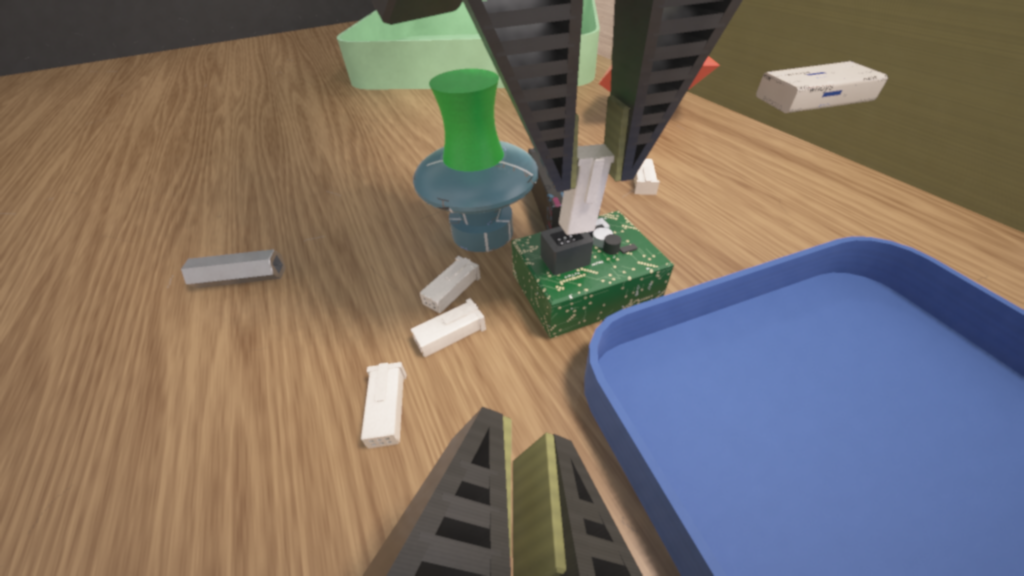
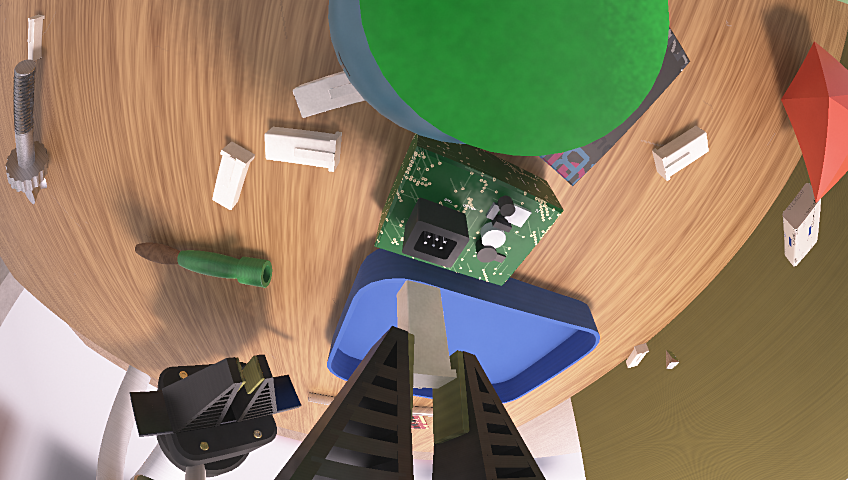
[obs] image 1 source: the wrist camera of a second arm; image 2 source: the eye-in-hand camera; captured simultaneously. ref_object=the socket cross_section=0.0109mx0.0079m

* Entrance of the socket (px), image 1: (566, 236)
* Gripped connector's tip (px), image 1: (576, 227)
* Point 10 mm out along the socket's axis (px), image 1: (568, 214)
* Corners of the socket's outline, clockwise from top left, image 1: (549, 234), (574, 226), (584, 238), (558, 246)
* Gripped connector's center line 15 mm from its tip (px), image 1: (584, 187)
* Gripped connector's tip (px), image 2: (418, 291)
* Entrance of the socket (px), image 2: (435, 245)
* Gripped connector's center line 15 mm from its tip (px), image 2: (422, 337)
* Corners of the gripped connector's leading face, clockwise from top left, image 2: (406, 278), (440, 287), (428, 302), (395, 294)
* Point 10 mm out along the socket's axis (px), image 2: (435, 270)
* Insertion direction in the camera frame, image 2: [0.02, -0.64, 0.76]
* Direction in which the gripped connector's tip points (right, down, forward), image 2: [-0.08, -0.68, 0.73]
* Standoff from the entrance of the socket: 10.8 mm
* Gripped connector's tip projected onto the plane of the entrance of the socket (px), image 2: (419, 264)
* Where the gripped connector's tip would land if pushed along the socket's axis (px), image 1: (574, 251)

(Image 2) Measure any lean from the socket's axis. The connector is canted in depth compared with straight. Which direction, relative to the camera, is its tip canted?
Toward the camera

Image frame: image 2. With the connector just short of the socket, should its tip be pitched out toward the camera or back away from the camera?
Back away from the camera

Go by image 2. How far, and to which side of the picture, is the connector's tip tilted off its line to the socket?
6° to the left

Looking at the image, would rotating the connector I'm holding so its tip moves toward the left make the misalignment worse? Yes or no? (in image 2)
Yes

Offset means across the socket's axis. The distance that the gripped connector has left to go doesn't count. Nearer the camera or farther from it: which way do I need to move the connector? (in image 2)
Nearer the camera.

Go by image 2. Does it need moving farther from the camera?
No.

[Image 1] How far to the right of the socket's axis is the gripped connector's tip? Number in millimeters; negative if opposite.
3.2

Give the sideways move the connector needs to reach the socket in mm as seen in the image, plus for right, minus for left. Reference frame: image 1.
-3.2 mm

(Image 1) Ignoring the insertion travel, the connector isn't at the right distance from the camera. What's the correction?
Move it farther from the camera.

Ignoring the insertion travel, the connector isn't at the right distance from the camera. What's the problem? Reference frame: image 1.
It's too close to the camera.
